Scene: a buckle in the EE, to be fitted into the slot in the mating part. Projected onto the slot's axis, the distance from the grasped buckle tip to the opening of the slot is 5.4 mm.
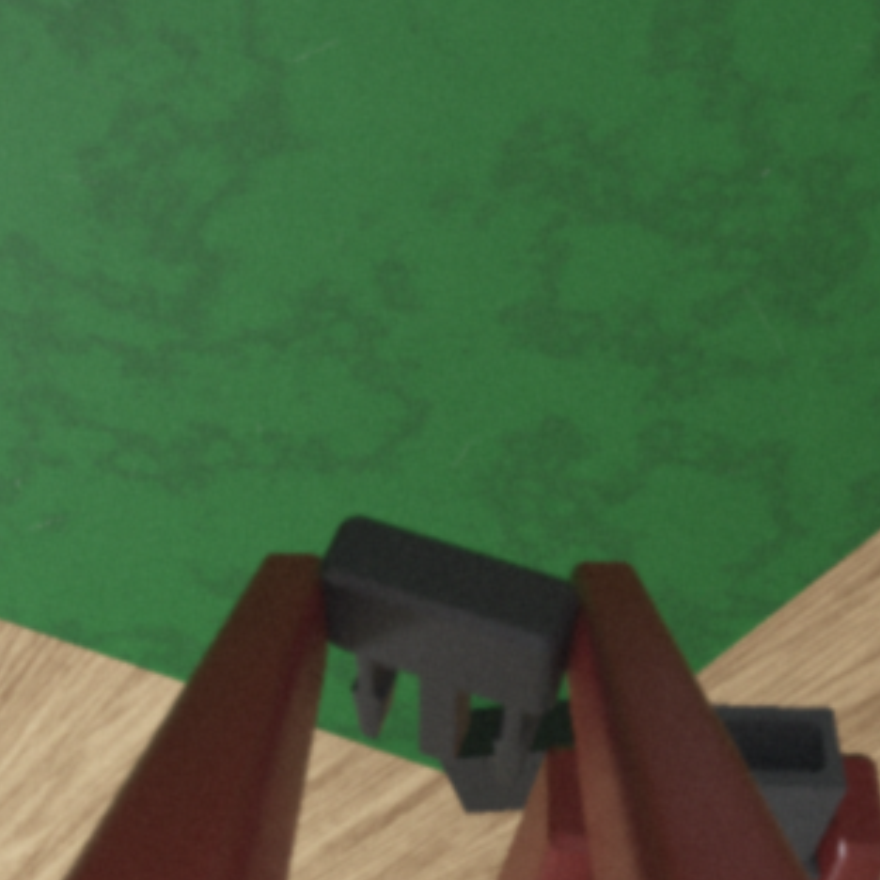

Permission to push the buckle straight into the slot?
Not yet. Roll the buckle 19° anticlockwise, as seen from its tail end. Shift the buckle 3.2 cm to the right and 1.1 cm further from the camera. Then slide it straight in.

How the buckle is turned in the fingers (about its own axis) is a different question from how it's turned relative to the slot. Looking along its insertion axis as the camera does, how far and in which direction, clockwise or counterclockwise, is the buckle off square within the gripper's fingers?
It's 19° clockwise off square in the fingers.

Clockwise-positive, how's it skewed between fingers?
+19°

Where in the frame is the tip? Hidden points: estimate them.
x=444, y=740

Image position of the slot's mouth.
x=731, y=744

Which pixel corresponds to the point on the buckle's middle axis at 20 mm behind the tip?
x=446, y=653

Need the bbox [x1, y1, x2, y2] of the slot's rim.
[637, 716, 828, 772]

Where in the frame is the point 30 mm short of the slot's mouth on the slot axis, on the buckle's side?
x=780, y=612

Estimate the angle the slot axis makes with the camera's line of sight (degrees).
28

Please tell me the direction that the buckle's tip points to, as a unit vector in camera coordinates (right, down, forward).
[0.00, 0.65, 0.76]

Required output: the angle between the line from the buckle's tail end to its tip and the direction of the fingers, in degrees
57

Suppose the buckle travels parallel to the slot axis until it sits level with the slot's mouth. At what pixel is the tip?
x=443, y=761

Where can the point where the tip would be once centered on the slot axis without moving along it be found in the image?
x=739, y=723

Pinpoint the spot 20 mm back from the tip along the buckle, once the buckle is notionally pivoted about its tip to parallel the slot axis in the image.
x=446, y=653

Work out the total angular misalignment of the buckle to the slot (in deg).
0
